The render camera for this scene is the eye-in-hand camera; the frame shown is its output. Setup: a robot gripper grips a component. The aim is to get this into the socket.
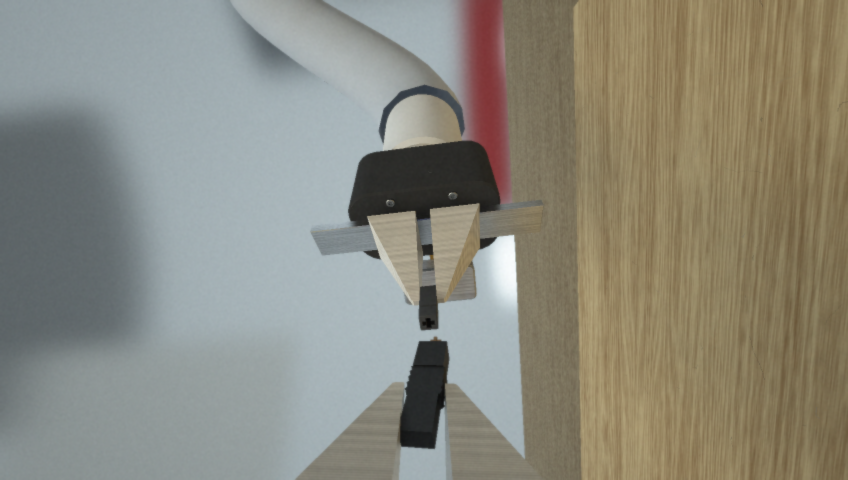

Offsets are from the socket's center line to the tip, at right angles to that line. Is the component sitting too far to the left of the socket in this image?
No
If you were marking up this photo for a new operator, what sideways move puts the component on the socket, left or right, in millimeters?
Left, 3.1 mm
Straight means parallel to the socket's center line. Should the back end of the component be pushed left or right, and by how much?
Right, 9°
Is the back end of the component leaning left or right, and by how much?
Left, 9°
